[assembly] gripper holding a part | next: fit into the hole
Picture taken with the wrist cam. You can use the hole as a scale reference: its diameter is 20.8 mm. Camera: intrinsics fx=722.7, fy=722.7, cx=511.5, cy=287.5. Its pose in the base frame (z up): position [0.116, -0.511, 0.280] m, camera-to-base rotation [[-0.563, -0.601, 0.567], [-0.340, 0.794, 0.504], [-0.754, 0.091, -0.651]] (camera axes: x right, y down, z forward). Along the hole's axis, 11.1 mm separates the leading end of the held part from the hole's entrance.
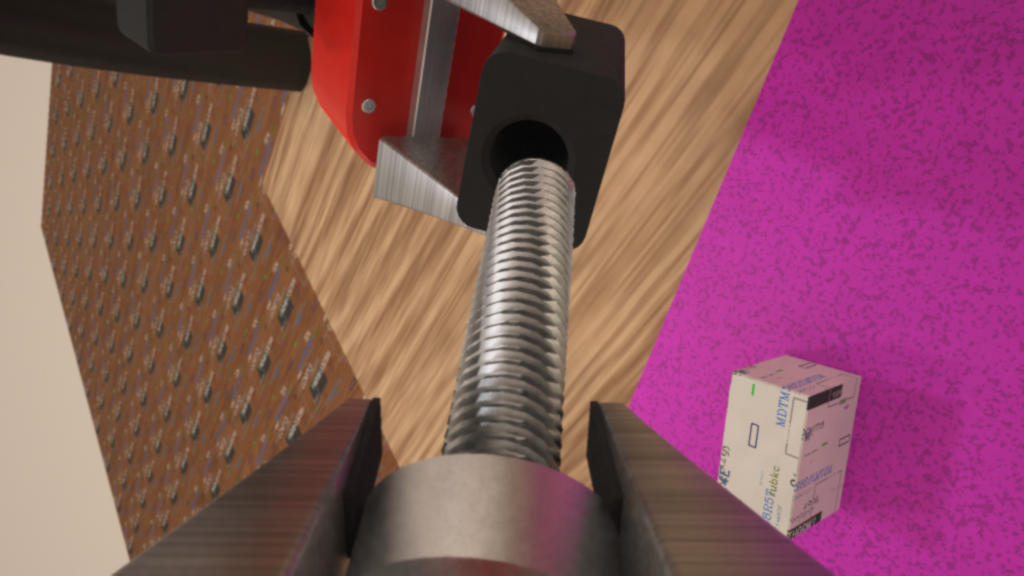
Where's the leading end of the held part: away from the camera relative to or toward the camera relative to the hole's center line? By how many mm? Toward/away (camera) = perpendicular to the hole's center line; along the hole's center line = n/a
away, 2.6 mm
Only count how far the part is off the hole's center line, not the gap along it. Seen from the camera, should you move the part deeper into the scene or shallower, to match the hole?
Shallower
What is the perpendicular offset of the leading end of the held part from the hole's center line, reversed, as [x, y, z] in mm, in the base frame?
[3.1, -2.3, 3.1]
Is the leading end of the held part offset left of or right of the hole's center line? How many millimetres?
right, 4.2 mm
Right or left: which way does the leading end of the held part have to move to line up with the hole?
left
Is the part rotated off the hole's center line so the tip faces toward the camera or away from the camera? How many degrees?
toward, 9°
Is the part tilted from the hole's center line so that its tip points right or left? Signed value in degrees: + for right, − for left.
-5
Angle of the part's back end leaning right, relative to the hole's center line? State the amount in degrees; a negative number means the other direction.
5
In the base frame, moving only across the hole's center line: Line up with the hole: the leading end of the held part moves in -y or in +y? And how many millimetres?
-y, 2.3 mm
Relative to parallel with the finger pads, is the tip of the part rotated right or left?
right
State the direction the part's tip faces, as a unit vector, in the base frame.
[0.76, -0.15, -0.63]
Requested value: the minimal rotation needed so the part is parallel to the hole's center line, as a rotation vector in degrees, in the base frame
[6, 6, 6]
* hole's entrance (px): [527, 161]
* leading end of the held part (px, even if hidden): [535, 191]
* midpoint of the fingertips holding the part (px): [485, 426]
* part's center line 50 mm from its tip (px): [518, 327]
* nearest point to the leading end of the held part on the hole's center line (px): [522, 176]
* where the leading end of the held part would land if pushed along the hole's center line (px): [540, 175]
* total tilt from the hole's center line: 10°
